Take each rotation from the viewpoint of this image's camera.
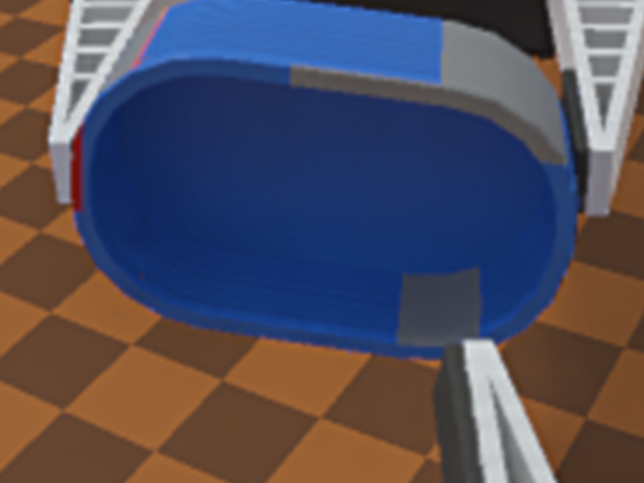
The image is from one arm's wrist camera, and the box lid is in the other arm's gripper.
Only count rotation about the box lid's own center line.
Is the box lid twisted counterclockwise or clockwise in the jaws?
clockwise
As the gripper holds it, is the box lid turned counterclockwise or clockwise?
clockwise
